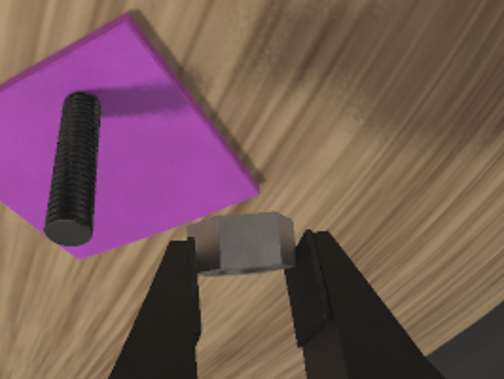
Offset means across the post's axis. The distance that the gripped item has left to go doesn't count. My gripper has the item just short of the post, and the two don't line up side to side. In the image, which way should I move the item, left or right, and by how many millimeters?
Left, 31.4 mm
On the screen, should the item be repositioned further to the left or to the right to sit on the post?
It should be repositioned further to the left.
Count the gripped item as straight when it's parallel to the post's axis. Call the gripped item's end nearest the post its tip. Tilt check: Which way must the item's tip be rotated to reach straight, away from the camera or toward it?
The tip must be rotated 24.2° away from the camera.
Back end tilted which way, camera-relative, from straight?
Away from the camera.
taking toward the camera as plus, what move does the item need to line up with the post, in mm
-12.6 mm
